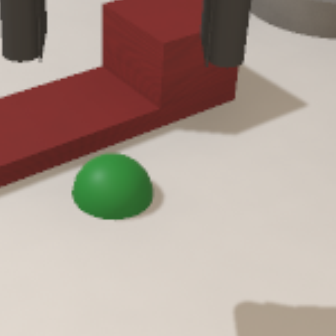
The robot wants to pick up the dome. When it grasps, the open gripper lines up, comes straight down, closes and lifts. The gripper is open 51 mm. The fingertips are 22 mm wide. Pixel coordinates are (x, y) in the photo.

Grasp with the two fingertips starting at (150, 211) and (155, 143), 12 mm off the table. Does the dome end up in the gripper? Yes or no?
No
